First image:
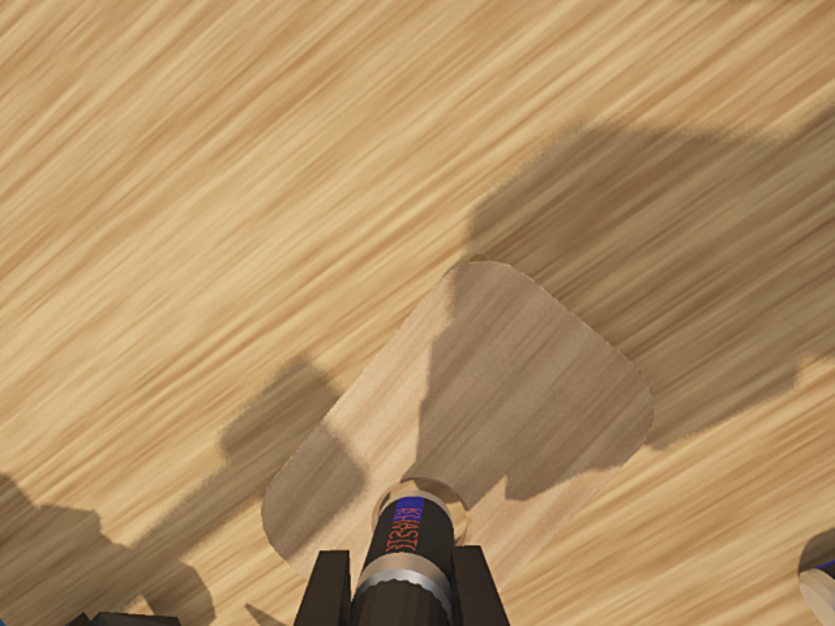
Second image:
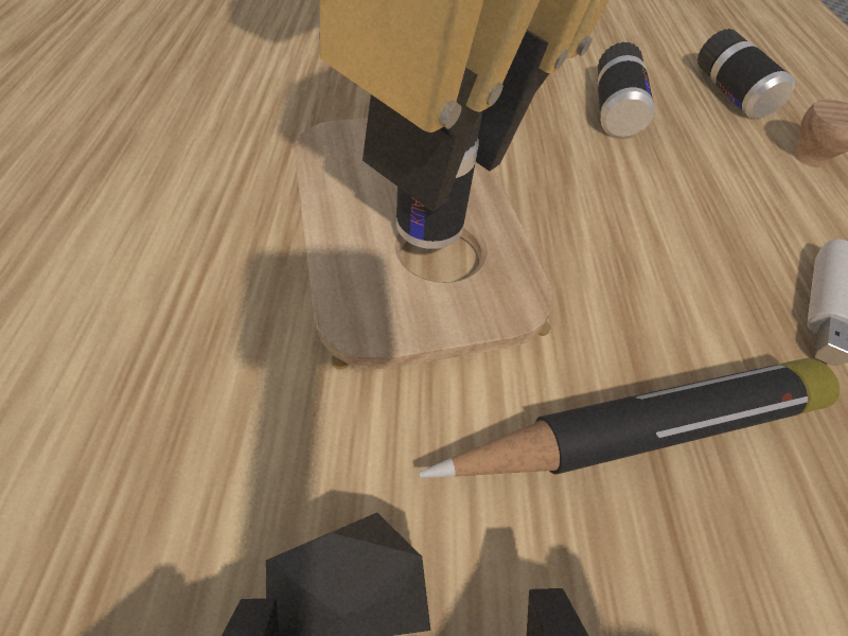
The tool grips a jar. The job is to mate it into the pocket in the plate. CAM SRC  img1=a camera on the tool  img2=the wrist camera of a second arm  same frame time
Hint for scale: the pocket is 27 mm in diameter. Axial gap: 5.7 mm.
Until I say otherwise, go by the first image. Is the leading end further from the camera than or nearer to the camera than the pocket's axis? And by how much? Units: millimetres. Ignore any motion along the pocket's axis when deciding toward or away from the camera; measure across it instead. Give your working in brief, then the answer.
The first image: leading end at [416, 522], pocket at [421, 526]
The second image: leading end at [429, 228], pocket at [441, 247]
Let g be the gap along the axis, d the offset away from the first image's camera, and s the offset to the right in the first image
s ≈ -1.5 mm
In the first image it looks -0.8 mm out along the axis: 0.54 g + 0.84 d + 0.01 s = -0.8
In the second image it looks 5.2 mm out along the axis: 0.7 g - 0.45 d + 0.56 s = 5.2
Solving: g = 5.7 mm, d = -4.6 mm
So: Nearer, 4.6 mm
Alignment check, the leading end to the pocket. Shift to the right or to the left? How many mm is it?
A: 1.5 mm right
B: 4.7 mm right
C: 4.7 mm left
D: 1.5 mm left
A
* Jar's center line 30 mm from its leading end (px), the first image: [402, 607]
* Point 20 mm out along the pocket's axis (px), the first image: [414, 574]
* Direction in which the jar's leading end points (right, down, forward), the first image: [0.10, -0.09, 0.99]
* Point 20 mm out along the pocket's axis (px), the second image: [447, 199]
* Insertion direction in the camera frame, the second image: [-0.06, 0.58, 0.81]
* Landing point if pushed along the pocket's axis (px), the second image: [428, 241]
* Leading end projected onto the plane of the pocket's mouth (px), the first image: [418, 510]
